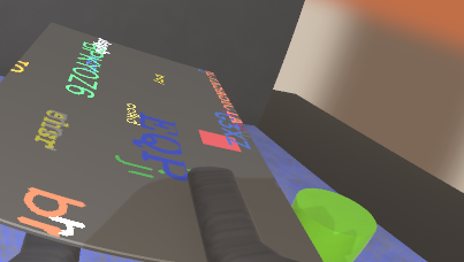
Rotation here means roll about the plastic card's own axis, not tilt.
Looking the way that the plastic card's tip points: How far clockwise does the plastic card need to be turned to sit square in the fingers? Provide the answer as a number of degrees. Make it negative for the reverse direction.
-19.6

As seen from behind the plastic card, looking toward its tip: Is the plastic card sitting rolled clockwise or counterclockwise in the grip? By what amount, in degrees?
Clockwise, 19.6 deg

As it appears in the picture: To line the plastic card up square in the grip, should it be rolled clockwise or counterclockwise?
Counterclockwise

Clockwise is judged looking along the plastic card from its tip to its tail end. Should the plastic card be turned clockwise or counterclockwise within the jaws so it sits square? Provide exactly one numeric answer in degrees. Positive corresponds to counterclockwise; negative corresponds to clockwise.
-19.6
